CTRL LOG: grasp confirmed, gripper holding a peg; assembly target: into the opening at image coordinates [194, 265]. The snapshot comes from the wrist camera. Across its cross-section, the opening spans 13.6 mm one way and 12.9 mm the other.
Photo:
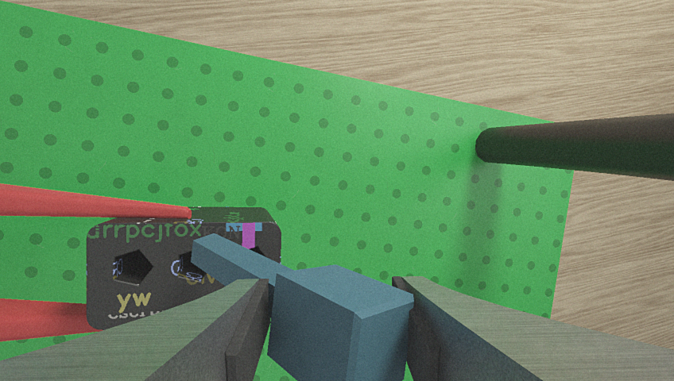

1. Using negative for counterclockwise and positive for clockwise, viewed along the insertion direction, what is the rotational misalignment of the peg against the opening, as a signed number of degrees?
+5°

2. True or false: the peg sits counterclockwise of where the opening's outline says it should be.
False.

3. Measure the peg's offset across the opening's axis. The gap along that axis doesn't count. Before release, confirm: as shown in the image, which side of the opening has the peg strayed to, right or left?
Right

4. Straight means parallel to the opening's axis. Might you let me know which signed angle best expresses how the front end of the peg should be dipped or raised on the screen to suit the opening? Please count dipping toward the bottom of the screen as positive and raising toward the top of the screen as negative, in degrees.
+4°

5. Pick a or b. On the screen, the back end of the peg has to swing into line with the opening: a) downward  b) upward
b

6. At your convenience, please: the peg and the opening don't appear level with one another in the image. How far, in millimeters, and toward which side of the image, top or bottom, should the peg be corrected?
Toward the bottom, 8.5 mm

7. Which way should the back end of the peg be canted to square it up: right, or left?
It should be canted left.

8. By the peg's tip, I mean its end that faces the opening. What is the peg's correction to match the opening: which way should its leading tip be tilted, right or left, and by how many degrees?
Right, 28 degrees
